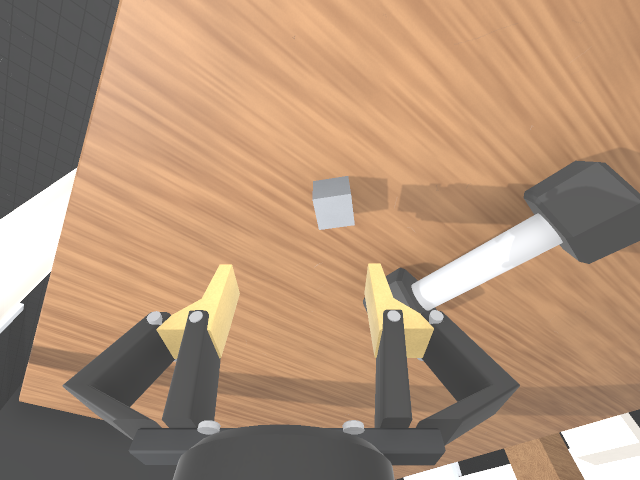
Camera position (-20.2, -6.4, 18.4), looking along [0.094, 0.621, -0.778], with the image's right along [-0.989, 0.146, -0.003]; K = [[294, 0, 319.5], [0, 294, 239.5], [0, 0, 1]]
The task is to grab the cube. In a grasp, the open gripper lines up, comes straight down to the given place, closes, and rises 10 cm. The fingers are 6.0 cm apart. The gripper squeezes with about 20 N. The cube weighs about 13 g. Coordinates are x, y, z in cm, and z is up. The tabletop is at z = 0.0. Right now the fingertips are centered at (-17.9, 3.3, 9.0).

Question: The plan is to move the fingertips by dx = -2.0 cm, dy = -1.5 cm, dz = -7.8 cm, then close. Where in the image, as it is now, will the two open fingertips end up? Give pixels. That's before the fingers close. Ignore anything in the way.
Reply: (286, 170) and (381, 169)

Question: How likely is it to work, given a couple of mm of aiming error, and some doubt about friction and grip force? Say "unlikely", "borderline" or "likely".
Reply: unlikely

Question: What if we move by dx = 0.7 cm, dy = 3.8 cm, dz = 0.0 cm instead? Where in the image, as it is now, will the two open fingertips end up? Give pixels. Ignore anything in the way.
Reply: (246, 329) and (357, 328)

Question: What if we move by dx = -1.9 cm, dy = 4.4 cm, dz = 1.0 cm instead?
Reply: (293, 346) and (409, 346)

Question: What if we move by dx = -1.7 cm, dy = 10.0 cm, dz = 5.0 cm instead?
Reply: (306, 472) and (419, 472)

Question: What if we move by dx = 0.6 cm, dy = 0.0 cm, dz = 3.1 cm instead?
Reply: (203, 340) and (360, 339)

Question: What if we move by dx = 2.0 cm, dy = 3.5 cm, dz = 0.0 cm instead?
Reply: (221, 327) and (332, 327)

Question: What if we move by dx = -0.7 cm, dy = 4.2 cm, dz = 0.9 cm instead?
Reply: (271, 346) and (386, 345)

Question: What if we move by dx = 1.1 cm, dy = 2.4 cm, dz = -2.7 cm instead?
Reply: (241, 275) and (343, 274)

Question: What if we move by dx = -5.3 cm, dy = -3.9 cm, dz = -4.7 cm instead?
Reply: (337, 144) and (461, 143)
